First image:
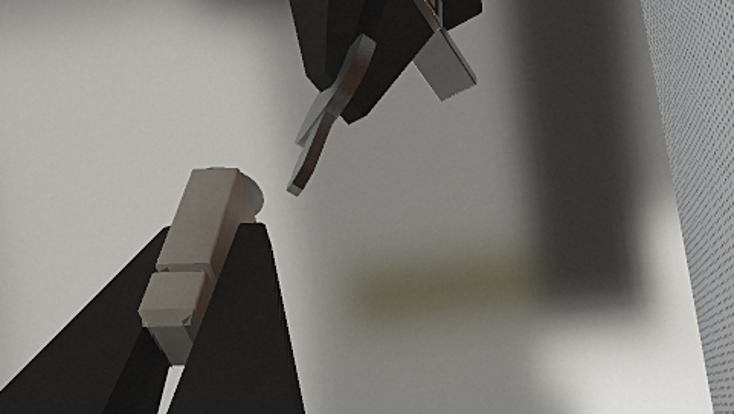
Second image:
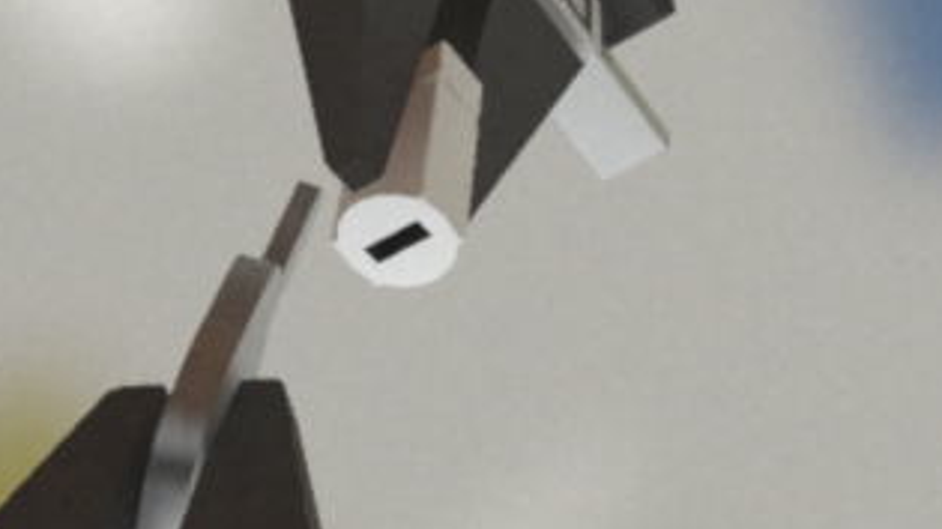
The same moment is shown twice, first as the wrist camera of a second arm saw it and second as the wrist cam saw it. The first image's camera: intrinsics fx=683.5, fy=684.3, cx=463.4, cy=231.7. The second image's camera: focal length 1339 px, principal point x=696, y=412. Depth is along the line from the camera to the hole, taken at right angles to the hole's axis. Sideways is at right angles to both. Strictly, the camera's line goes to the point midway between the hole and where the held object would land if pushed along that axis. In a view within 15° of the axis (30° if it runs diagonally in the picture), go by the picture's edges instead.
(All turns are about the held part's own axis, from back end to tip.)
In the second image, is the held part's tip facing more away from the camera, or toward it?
away
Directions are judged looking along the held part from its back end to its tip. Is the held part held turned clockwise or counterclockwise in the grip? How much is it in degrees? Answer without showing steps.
clockwise, 24°
